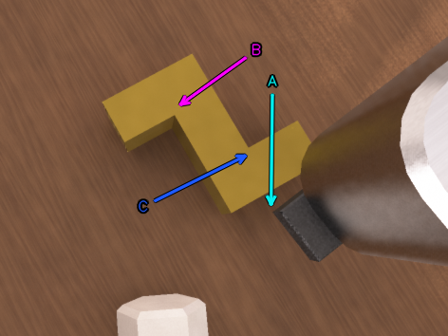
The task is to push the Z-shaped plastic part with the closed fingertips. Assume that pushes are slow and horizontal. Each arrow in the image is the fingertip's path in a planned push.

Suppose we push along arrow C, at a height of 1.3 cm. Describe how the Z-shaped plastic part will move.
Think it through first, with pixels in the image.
The push goes from (155, 200) to (245, 155).
In the image, it goes mostly right.
The center of mass is at (207, 137).
The push's line passes below the center of mass.
Pushing right, below the center of mass, turns it counterclockwise.
Answer: It slides, and turns counterclockwise by about 30° (seen from above).
